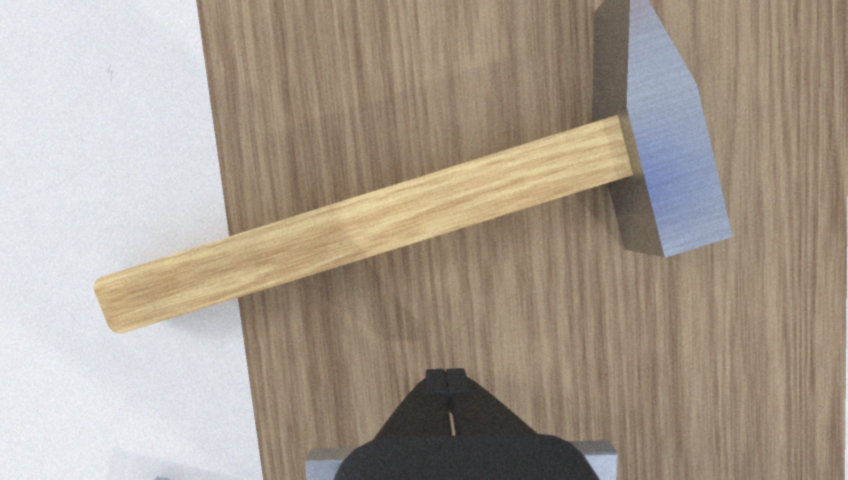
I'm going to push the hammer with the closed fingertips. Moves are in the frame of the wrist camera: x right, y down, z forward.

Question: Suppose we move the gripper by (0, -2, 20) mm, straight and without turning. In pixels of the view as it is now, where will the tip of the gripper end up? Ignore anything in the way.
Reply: (442, 360)

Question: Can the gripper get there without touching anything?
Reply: No

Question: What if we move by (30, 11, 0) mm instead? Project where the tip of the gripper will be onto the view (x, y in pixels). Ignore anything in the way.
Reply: (510, 402)
